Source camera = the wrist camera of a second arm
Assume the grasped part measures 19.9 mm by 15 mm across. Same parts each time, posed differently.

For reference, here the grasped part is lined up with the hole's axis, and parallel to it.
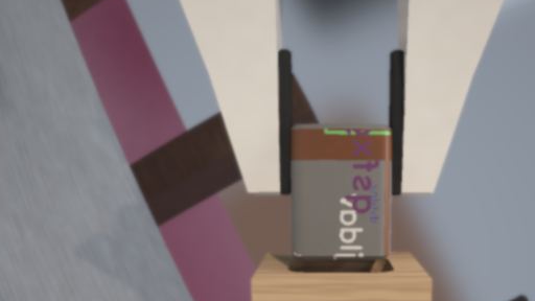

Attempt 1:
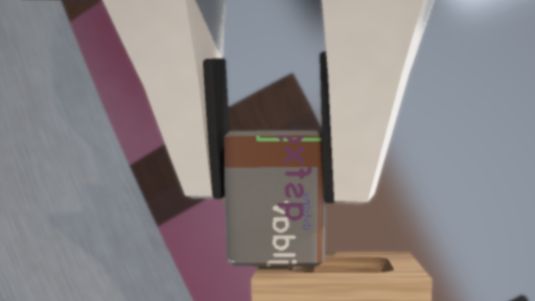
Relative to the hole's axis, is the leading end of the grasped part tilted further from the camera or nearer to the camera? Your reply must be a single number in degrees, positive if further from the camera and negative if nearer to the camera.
2

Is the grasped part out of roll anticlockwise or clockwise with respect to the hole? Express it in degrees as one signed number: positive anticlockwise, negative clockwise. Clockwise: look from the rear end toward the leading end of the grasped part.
1
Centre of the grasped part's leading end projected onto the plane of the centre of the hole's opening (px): (277, 264)

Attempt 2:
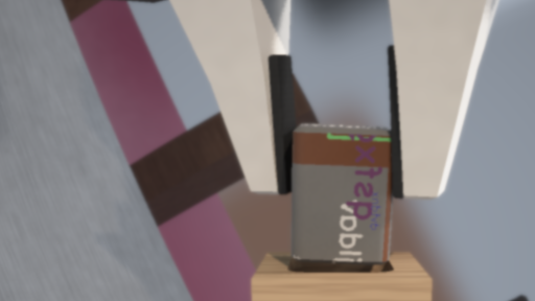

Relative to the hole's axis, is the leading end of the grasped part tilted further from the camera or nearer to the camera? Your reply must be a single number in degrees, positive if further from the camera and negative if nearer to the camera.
6

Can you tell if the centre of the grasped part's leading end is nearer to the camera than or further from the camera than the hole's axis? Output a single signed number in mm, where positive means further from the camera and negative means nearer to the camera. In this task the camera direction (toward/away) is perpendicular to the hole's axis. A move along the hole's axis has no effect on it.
0

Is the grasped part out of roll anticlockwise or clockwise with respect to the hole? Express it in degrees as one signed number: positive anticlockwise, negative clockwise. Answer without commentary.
-1
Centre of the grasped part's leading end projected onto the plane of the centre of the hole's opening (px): (339, 263)

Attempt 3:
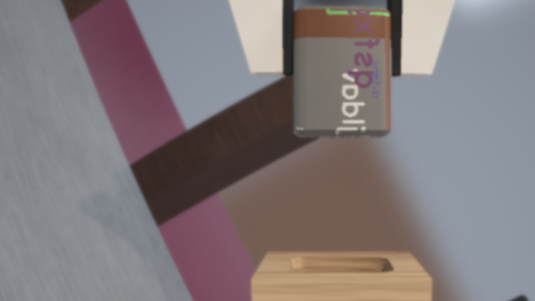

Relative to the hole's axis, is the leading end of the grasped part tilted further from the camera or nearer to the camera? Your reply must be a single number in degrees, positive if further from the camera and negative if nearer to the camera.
0

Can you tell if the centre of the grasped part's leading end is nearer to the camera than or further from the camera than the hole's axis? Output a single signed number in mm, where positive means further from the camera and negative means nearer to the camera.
3

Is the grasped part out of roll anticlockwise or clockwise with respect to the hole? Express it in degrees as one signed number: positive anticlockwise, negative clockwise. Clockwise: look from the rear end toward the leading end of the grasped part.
2
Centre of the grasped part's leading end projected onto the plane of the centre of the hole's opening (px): (340, 260)

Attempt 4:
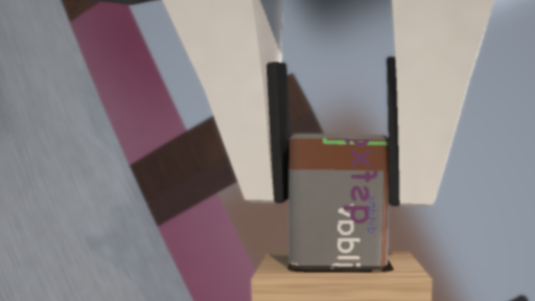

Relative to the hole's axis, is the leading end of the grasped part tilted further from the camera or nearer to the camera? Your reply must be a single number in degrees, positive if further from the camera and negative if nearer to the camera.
0

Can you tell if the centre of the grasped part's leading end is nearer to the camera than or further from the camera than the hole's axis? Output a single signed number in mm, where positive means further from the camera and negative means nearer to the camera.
0

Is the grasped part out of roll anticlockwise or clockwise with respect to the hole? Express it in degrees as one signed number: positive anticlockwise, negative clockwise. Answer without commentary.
0
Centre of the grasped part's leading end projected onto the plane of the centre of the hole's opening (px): (337, 264)

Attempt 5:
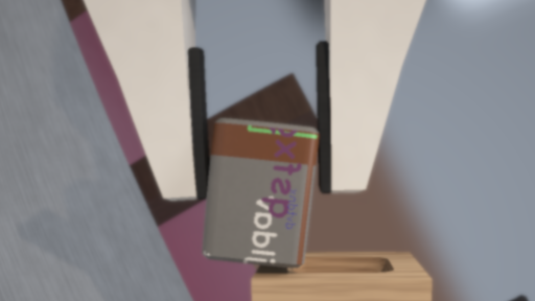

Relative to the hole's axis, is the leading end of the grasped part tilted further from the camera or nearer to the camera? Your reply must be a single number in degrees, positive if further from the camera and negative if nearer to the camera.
-1

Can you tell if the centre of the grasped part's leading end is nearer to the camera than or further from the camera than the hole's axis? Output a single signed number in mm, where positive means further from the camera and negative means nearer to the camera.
-5

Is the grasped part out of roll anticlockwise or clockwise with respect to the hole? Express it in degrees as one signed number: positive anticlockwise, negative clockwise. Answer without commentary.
4
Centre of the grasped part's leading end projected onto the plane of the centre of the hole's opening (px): (254, 269)

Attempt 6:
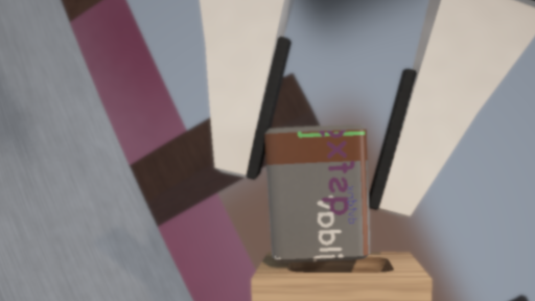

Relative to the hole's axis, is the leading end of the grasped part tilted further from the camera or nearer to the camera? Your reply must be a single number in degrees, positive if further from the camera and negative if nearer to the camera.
3

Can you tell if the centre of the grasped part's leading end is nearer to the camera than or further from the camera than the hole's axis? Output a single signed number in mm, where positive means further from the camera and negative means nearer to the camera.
1

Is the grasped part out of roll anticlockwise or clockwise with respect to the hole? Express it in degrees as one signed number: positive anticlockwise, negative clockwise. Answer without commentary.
0
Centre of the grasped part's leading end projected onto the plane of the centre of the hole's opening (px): (321, 263)

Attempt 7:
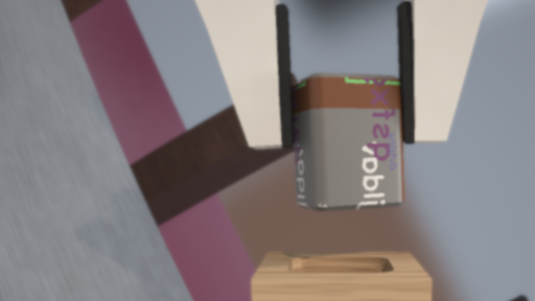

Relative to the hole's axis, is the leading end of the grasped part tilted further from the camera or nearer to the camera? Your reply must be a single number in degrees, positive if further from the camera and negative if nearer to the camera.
-1

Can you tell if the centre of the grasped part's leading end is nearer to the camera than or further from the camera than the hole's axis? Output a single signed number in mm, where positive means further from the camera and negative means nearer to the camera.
0

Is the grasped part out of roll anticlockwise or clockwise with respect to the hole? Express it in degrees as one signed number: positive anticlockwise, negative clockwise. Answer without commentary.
21
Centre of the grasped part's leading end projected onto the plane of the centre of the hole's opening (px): (349, 263)
